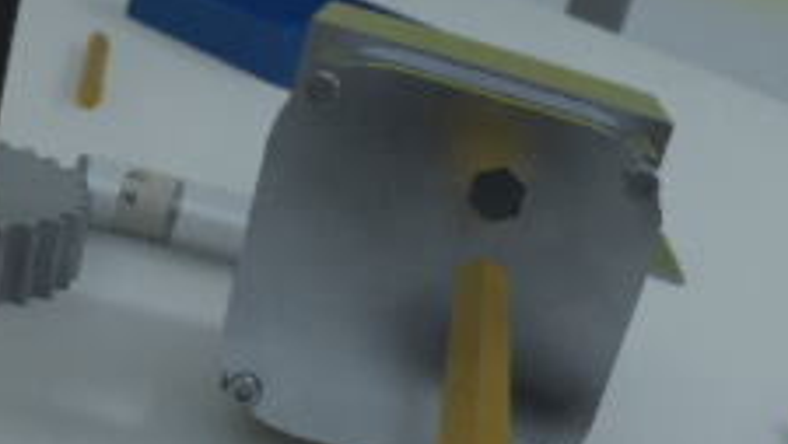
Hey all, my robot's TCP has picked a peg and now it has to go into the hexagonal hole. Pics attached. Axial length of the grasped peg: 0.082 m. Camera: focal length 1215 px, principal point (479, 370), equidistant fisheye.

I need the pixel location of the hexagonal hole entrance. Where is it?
(496, 195)
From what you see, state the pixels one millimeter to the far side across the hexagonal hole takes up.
6.9
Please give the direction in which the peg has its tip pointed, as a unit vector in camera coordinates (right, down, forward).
[0.02, -0.39, 0.92]
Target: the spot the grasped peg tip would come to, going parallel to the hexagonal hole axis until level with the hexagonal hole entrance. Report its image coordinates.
(482, 241)
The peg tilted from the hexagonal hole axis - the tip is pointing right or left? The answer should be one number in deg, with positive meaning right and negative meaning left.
1
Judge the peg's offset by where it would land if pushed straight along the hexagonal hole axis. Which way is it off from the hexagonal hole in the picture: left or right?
Left
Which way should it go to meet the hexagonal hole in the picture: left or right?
Right
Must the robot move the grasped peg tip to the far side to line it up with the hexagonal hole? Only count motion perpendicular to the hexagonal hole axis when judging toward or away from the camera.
No
